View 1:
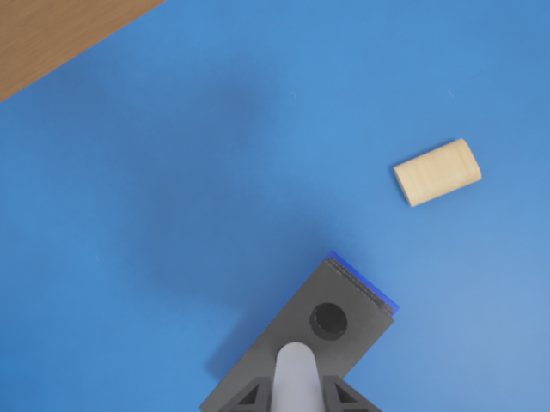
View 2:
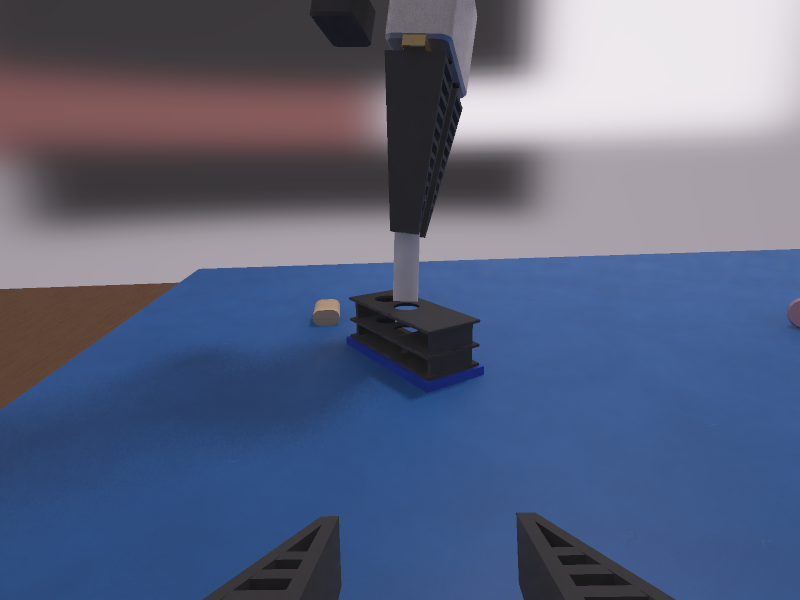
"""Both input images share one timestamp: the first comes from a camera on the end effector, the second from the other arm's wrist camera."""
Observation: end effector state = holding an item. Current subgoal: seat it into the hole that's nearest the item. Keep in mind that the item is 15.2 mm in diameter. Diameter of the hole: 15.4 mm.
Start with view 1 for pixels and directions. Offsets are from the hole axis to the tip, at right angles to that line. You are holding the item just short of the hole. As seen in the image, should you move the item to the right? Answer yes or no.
No
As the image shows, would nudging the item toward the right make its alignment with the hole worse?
Yes
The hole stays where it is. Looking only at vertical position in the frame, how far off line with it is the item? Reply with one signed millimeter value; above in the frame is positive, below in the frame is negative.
+1.1 mm
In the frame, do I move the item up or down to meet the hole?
down
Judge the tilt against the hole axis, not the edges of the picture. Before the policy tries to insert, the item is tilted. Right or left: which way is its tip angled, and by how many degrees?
Left, 13 degrees
